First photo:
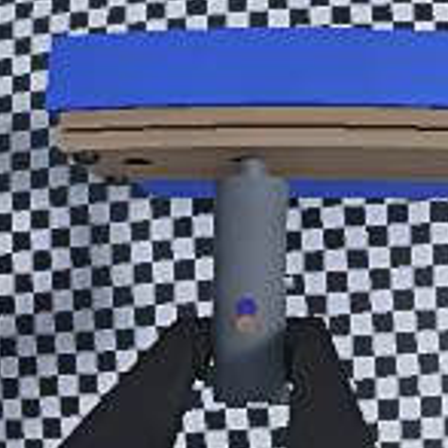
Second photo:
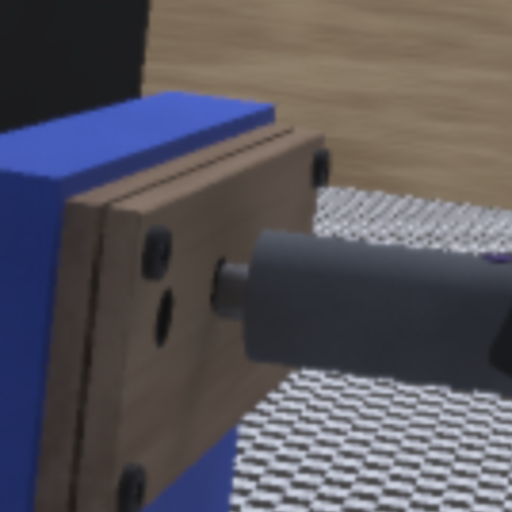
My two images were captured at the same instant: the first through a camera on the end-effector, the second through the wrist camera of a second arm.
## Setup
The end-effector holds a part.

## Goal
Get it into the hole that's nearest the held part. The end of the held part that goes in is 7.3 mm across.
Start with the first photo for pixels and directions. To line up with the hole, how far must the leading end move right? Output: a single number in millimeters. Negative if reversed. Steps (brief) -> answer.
Leading end at [250, 162], hole at [247, 160]
Gap along the axis ≈ 0.3 mm
Pushed straight in, it lands at [251, 161]
Its miss has a component of 3.6 px right
Scale that way ≈ 4.16 px/mm
Offset = 3.6 / 4.16 = 0.9 mm
Final answer: -0.9
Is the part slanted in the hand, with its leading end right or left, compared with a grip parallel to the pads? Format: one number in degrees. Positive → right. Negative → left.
-1
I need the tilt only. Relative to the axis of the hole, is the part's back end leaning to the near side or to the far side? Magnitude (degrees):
near side, 2 degrees
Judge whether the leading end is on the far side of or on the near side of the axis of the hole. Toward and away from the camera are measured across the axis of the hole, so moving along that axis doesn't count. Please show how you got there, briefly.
The first photo: leading end at [250, 162], hole at [247, 160]
The second photo: leading end at [221, 290], hole at [218, 283]
Let g be the gap along the axis, d the offset away from the first photo's camera, and s the offset to the right in the first photo
s ≈ 0.9 mm
In the first photo it looks 0.5 mm out along the axis: 0.98 g + 0.21 d = 0.5
In the second photo it looks 0.9 mm across the axis (down is positive): 1.0 d - 0.1 s = 0.9
Solving: g = 0.3 mm, d = 1.0 mm
Final answer: far side
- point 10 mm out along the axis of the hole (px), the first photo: [246, 201]
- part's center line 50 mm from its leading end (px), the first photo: [249, 371]
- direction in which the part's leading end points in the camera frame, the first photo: [0.00, -1.00, 0.03]
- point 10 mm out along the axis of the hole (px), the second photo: [292, 295]
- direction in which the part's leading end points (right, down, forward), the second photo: [-0.94, -0.10, 0.34]
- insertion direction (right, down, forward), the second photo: [-0.93, -0.13, 0.34]
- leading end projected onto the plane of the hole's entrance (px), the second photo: [219, 290]
